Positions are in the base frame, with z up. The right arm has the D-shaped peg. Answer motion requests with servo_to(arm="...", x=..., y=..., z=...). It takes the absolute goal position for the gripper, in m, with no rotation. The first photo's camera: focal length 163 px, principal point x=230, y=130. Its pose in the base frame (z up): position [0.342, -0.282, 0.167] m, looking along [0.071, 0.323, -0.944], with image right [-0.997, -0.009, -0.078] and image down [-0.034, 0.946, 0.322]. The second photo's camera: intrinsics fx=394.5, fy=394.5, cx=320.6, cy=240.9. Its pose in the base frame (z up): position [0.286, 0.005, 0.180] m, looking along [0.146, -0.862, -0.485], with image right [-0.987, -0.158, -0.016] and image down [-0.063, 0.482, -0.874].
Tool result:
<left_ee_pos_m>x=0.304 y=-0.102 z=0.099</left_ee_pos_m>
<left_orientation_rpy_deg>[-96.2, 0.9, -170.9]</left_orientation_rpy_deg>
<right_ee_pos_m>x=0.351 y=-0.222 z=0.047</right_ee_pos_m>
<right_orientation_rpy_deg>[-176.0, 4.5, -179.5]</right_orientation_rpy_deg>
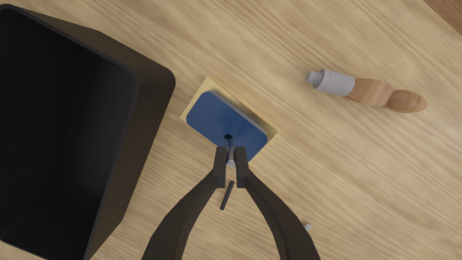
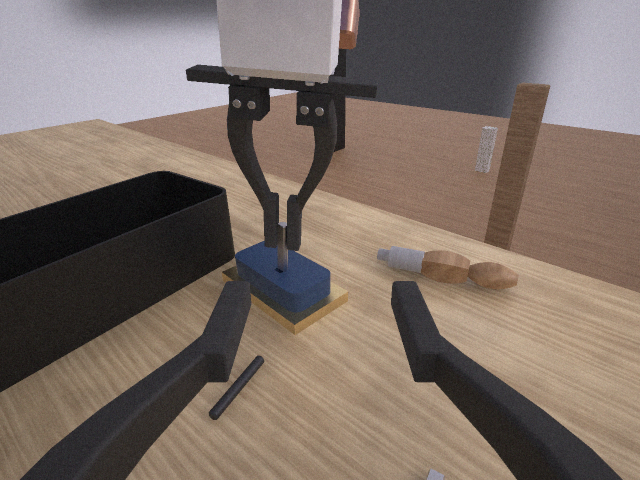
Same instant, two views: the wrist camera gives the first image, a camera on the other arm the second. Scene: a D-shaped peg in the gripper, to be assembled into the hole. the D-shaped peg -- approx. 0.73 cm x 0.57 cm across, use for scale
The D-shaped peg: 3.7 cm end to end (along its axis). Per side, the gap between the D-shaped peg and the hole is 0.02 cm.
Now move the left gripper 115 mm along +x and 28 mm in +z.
servo_to(arm="left", x=0.419, y=-0.102, z=0.127)
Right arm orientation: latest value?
[-176.0, 4.5, -179.5]
